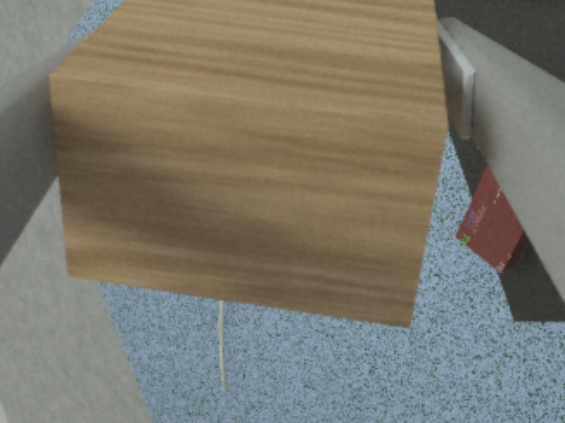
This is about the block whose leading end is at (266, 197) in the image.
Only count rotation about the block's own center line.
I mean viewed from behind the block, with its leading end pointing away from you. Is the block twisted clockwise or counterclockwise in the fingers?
clockwise

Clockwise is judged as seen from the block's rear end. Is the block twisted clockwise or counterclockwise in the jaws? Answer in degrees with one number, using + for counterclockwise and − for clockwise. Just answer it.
-9

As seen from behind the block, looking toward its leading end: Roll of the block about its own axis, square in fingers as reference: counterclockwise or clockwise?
clockwise
